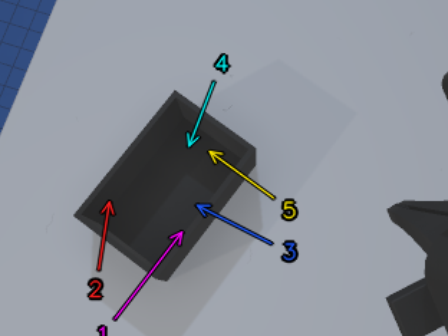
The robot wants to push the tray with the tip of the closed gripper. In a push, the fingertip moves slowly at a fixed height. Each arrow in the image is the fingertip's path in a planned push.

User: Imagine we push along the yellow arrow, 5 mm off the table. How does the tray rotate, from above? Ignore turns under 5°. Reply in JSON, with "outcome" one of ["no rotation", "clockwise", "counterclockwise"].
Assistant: {"outcome": "counterclockwise"}
